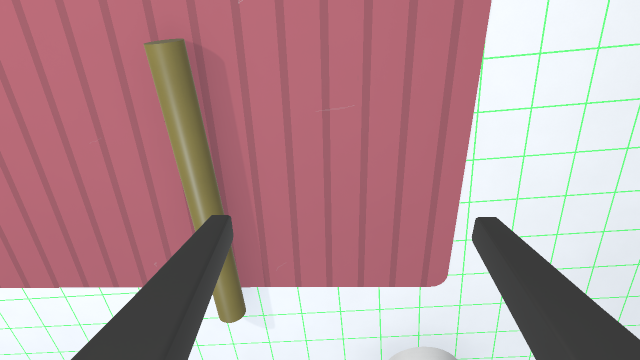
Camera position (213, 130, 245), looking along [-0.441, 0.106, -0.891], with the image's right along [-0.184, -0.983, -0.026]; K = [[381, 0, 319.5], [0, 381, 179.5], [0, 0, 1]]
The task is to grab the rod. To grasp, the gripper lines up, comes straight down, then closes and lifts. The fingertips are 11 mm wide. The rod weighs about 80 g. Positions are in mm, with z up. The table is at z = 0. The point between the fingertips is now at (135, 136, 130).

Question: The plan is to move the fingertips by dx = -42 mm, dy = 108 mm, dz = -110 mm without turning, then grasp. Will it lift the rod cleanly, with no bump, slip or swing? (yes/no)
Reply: no

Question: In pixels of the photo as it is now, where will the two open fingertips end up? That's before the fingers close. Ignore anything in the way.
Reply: (137, 209) and (261, 210)
